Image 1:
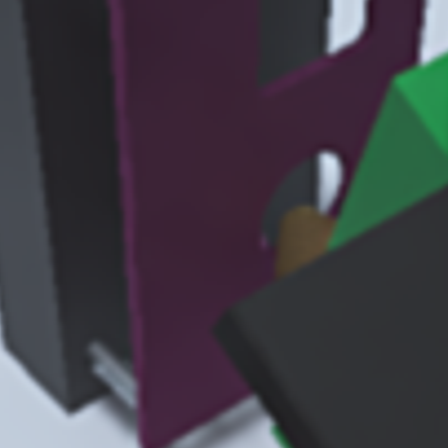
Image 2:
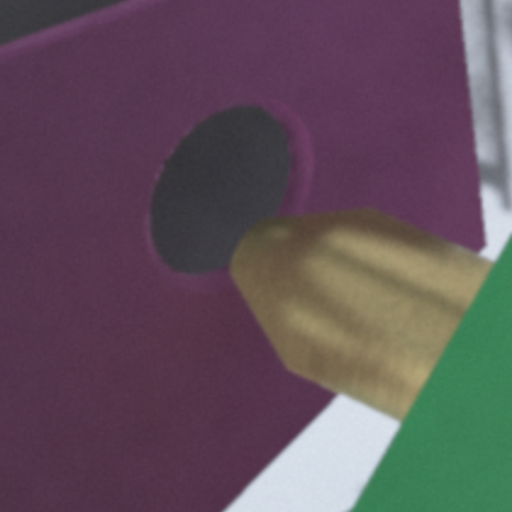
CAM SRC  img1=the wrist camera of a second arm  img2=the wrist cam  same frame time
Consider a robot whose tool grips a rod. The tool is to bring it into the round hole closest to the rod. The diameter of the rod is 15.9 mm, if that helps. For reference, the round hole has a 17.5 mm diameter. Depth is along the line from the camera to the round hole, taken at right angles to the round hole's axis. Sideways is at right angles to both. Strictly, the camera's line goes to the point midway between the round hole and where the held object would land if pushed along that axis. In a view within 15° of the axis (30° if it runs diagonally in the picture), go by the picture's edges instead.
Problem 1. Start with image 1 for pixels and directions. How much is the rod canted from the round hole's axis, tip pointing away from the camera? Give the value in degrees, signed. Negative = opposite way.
2
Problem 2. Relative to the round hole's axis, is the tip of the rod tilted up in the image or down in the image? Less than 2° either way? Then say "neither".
Up
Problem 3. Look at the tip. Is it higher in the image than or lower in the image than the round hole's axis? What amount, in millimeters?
2.6 mm lower
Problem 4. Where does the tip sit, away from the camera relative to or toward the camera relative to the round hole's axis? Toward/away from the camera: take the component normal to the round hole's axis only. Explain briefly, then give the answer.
Image 1: tip at (297, 219), round hole at (308, 206)
Image 2: tip at (251, 248), round hole at (237, 192)
Let g be the gap along the axis, d the offset away from image 1's camera, and s the offset downward in image 1
s ≈ 2.6 mm
In image 1 it looks 0.0 mm out along the axis: 0.83 g + 0.56 d = 0.0
In image 2 it looks 4.4 mm across the axis (down is positive): -1.0 d + 0.08 s = 4.4
Solving: g = 2.8 mm, d = -4.2 mm
Answer: Toward
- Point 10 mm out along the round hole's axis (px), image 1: (349, 238)
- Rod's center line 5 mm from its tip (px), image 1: (310, 243)
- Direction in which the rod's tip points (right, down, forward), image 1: [-0.33, -0.83, 0.45]
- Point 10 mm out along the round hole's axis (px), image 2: (308, 218)
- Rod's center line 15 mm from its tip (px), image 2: (383, 308)
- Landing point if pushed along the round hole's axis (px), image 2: (232, 240)
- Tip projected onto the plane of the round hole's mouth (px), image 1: (286, 210)
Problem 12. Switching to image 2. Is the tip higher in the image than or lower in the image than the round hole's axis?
Lower
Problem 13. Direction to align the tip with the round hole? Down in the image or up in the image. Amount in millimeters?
4.3 mm up
